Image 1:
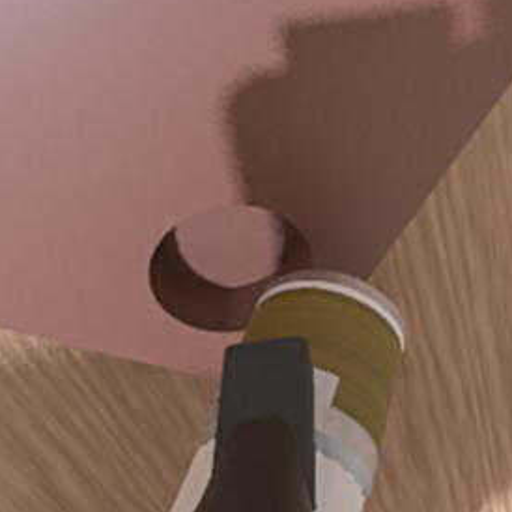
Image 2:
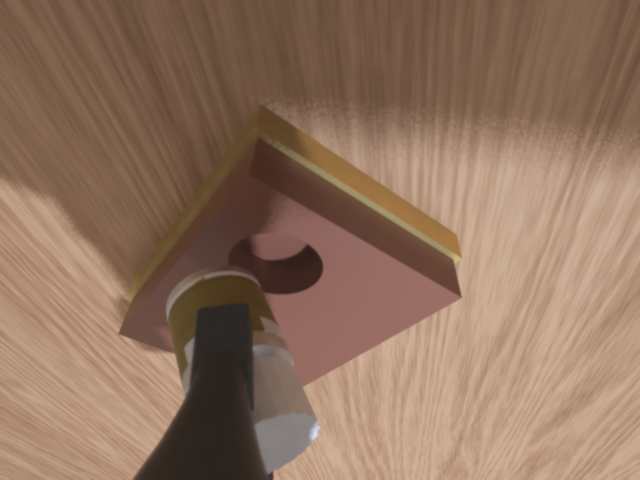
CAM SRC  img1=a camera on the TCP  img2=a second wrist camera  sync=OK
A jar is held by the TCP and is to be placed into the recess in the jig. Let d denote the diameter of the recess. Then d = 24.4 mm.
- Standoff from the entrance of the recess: 11 mm

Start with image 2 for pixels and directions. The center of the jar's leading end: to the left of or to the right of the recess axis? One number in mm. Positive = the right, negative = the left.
-14
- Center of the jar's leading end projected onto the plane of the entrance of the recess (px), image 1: (322, 266)
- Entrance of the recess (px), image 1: (233, 272)
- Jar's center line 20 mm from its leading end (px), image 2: (235, 363)
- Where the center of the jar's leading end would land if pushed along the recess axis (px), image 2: (222, 258)
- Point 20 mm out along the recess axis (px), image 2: (266, 335)
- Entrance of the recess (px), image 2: (275, 266)
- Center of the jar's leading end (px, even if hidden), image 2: (212, 295)
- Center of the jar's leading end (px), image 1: (335, 313)

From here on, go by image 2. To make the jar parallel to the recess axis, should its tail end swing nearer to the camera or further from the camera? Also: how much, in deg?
Further, 12°

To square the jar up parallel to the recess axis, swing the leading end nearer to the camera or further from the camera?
Nearer
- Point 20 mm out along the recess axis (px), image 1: (246, 367)

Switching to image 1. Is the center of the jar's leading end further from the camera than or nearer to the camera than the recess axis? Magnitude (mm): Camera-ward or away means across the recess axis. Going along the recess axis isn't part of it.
Further, 3 mm

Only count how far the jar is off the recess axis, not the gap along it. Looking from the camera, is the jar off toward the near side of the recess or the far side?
Far side
